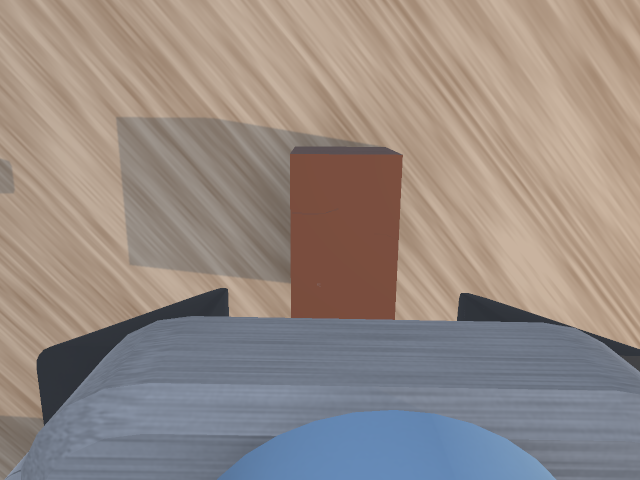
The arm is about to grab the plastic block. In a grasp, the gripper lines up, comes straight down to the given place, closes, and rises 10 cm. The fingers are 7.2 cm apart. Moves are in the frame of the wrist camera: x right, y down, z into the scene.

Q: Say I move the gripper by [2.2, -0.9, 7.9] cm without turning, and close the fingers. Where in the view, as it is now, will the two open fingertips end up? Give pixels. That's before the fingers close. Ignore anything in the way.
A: [305, 267] and [456, 270]

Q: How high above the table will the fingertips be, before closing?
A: 3.6 cm

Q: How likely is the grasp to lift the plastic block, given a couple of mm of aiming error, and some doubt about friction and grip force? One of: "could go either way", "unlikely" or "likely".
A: unlikely

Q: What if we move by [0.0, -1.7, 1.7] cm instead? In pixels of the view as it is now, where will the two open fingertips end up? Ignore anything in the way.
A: [237, 256] and [443, 260]

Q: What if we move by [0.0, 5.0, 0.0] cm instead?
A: [228, 471] and [457, 474]

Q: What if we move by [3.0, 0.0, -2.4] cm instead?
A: [324, 323] and [593, 328]

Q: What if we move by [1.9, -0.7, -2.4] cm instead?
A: [283, 298] and [553, 304]

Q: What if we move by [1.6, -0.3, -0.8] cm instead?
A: [276, 304] and [516, 308]

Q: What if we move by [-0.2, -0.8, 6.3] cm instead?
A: [250, 272] and [412, 275]

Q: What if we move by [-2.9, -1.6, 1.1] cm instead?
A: [147, 259] and [361, 263]
